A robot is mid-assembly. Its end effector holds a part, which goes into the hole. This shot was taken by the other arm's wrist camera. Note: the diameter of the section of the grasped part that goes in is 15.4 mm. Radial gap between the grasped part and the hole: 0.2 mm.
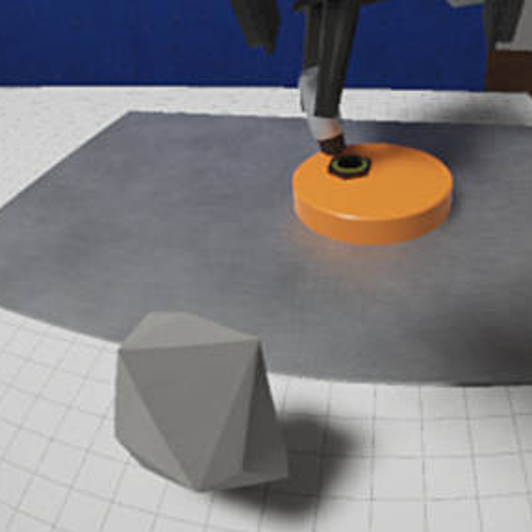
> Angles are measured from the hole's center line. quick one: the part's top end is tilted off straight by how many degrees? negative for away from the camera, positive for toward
+5°
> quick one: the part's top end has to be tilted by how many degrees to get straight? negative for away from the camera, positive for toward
-5°
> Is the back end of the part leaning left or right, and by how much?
Left, 13°
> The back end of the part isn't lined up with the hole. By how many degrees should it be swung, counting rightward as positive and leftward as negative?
+13°
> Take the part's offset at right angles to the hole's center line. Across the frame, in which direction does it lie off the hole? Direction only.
left
